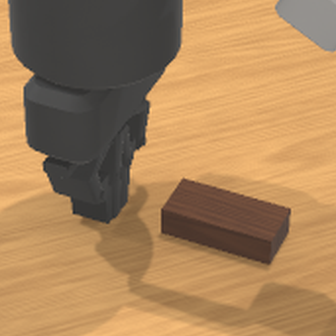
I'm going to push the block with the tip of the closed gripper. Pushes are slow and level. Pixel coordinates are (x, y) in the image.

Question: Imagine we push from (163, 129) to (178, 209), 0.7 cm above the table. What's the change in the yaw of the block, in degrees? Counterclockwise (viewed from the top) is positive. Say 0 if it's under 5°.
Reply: 33
